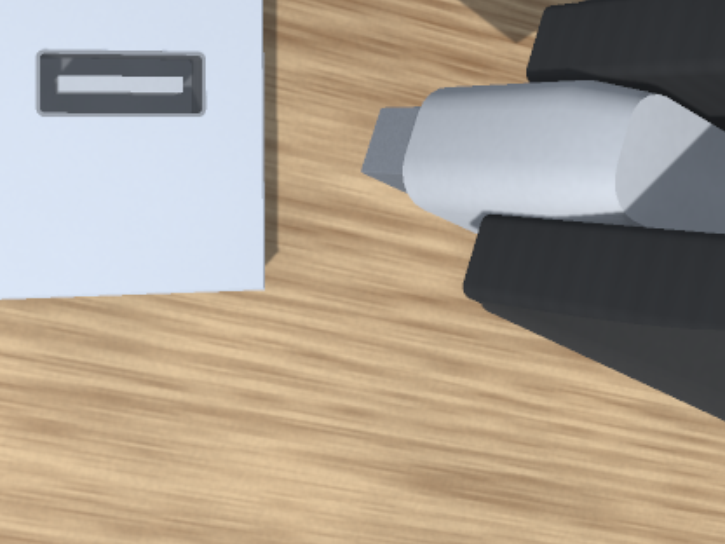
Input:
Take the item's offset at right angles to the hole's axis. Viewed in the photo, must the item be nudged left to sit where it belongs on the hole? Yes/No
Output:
Yes
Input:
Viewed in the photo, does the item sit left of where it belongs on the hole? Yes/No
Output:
No
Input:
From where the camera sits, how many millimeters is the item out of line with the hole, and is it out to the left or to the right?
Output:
28 mm, to the right
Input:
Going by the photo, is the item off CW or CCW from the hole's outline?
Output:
It's off 21° CW.
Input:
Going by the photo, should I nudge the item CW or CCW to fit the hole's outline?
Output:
Nudge it 21° CCW.
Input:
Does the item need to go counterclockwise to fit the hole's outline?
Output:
Yes
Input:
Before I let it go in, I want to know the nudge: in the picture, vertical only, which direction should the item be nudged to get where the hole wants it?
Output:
Up
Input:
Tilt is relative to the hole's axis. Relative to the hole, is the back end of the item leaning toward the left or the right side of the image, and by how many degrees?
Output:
Toward the right side, 17 degrees
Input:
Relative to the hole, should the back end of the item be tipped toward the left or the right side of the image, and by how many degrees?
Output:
Toward the left side, 17 degrees
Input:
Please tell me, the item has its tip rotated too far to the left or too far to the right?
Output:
Too far to the left.
